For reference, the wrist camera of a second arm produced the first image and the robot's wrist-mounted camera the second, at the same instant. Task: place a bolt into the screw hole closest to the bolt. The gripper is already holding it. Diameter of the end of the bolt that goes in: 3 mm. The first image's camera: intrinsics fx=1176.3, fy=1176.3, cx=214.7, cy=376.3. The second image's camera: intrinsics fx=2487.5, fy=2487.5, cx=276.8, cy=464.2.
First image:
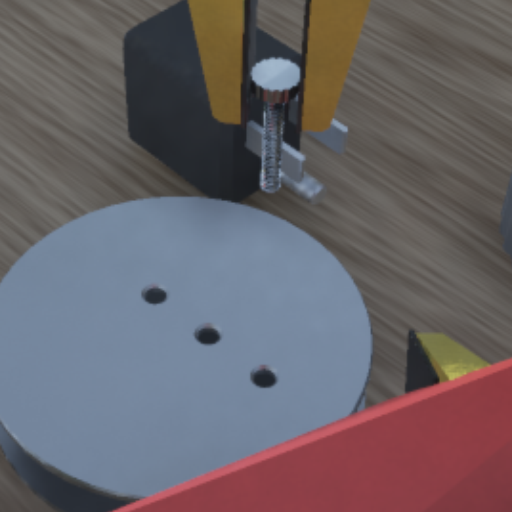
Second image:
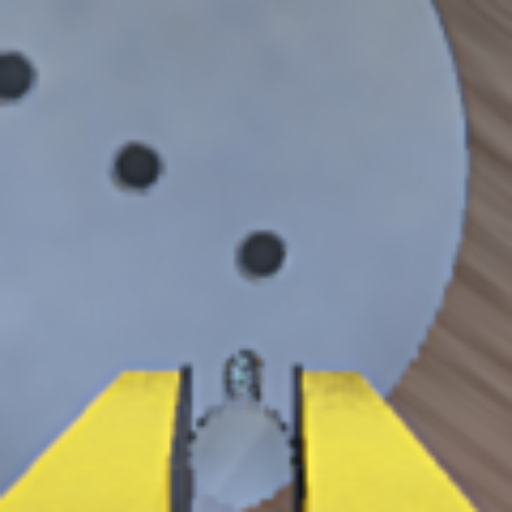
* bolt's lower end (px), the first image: (270, 186)
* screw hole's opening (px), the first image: (264, 376)
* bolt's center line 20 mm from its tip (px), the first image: (276, 80)
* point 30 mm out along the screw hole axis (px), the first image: (271, 261)
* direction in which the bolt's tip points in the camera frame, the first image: [0.00, 0.61, 0.79]
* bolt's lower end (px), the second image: (244, 366)
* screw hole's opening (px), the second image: (262, 257)
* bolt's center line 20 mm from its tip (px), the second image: (240, 452)
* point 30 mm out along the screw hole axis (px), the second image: (260, 351)
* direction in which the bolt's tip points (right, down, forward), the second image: [0.00, -0.33, 0.94]
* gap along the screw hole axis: 43.5 mm
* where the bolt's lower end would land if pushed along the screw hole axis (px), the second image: (250, 227)
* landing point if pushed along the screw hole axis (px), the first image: (260, 363)
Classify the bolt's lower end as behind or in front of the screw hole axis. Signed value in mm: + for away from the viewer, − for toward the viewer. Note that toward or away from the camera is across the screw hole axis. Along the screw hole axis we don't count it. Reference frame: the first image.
3.0
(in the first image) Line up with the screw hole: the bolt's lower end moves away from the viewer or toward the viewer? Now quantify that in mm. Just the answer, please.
toward, 3.0 mm
